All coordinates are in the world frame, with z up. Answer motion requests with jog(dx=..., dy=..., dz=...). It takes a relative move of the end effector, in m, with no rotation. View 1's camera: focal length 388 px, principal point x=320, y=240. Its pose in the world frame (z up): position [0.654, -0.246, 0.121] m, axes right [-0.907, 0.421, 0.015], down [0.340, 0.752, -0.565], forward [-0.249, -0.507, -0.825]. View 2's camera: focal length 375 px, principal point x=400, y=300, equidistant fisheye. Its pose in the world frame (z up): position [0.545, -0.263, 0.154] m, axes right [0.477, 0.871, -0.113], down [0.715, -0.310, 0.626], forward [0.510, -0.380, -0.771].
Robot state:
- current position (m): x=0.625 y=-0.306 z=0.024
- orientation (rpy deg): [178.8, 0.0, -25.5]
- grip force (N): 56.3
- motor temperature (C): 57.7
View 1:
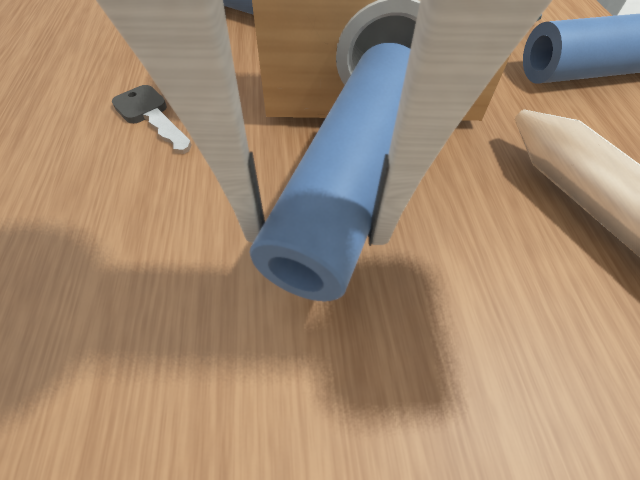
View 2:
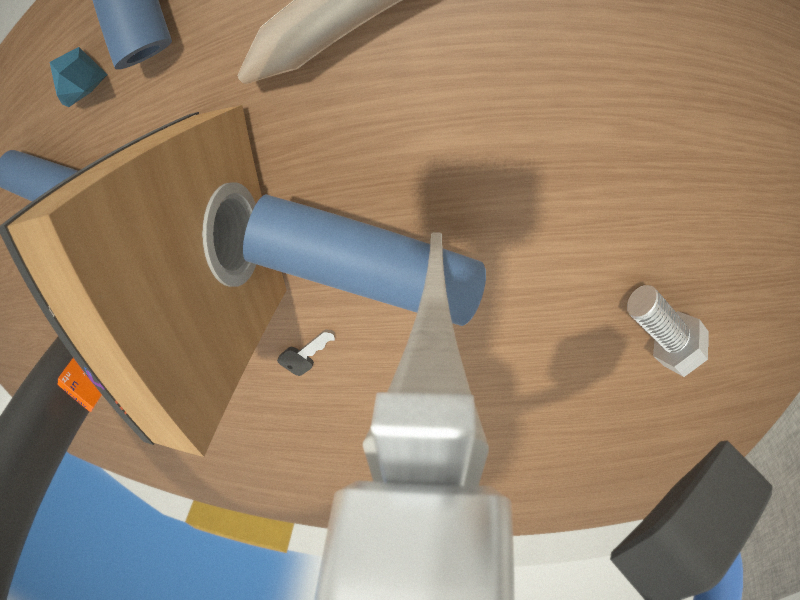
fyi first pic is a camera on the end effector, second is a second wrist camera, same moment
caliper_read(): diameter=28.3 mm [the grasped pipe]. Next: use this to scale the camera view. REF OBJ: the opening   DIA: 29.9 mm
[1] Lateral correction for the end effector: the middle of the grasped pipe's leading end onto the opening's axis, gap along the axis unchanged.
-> jog(dx=0.000, dy=0.000, dz=0.004)
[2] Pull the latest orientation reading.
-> [178.8, 0.0, -25.5]
